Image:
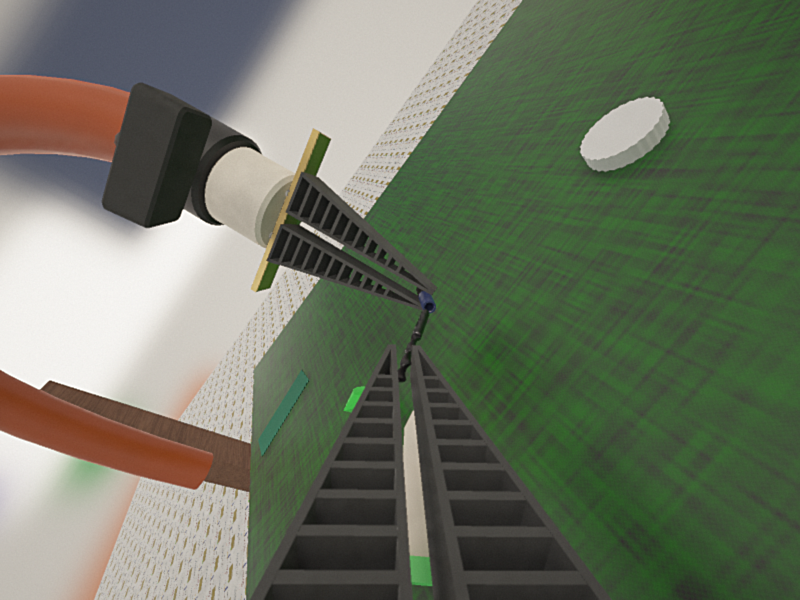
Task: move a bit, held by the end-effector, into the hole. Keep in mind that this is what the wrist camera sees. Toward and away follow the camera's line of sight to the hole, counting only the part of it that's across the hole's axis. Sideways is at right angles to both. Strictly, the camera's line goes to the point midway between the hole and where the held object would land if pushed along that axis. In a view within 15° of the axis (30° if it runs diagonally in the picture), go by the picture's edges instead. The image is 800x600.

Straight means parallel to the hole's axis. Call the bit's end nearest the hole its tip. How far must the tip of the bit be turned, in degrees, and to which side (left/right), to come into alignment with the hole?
14.5 degrees, left

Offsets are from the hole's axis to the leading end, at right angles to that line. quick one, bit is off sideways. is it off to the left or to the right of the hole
to the left

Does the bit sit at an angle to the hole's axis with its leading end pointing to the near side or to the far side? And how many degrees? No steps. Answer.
6.7° to the far side
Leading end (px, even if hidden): (425, 313)
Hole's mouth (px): (429, 307)
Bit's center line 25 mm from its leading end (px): (419, 329)
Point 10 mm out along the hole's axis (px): (431, 313)
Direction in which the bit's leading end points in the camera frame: [0.22, -0.34, 0.92]
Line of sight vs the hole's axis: 23.3°
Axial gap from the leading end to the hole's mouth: 9.7 mm
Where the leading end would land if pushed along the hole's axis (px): (423, 307)
